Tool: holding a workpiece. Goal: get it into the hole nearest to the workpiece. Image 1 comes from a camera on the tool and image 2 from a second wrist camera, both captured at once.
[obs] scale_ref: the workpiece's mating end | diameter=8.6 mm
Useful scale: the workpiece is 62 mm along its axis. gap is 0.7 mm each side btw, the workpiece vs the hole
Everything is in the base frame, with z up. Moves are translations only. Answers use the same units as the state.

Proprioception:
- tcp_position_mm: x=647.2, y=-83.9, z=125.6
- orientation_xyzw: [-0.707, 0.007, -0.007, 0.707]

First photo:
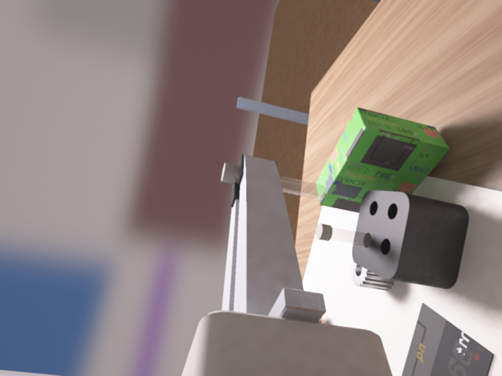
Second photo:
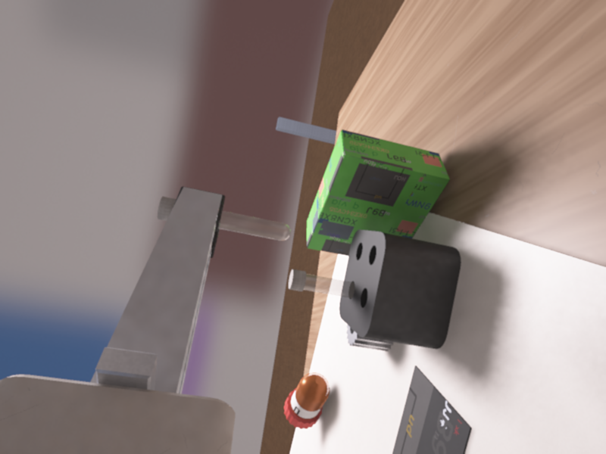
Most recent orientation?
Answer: [-0.707, 0.007, -0.007, 0.707]
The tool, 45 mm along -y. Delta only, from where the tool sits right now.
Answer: x=0.0, y=-45.0, z=0.0
